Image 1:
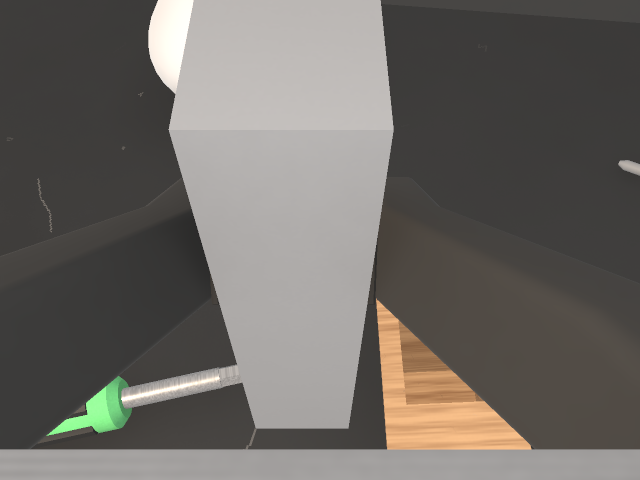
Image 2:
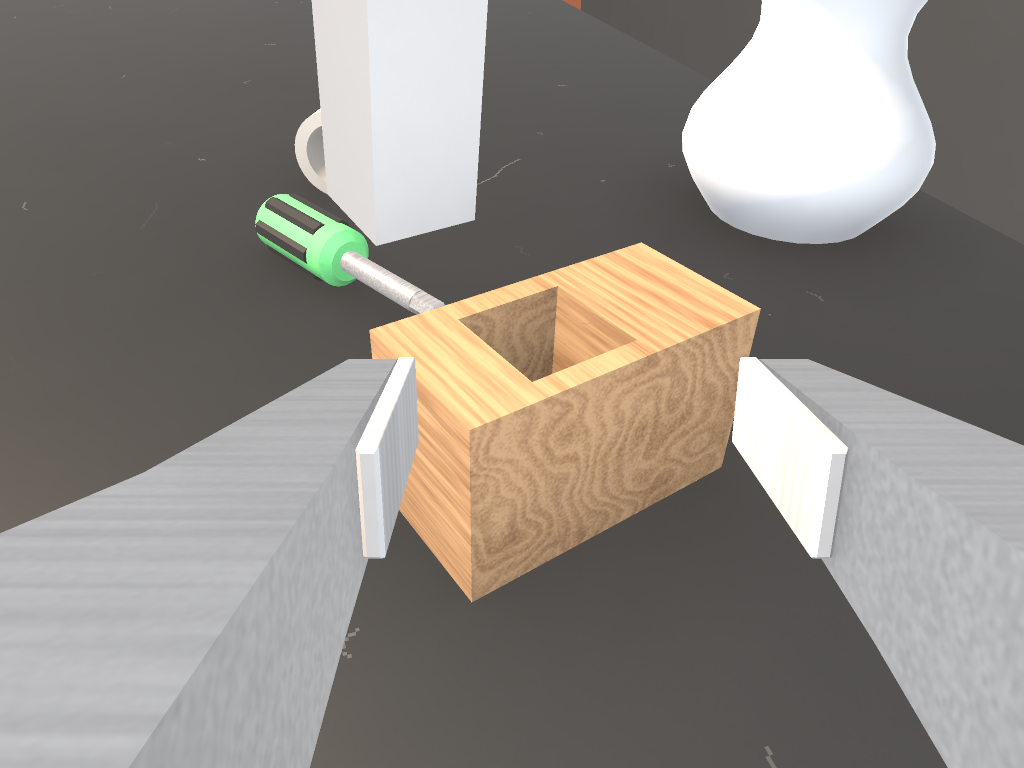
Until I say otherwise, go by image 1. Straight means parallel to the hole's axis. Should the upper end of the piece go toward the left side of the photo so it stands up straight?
Yes

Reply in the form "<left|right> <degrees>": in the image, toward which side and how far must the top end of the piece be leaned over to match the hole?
left 7

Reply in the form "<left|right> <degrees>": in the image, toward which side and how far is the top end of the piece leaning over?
right 7

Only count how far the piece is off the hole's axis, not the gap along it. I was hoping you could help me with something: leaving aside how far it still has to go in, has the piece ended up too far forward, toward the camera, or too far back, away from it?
forward

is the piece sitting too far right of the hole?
no
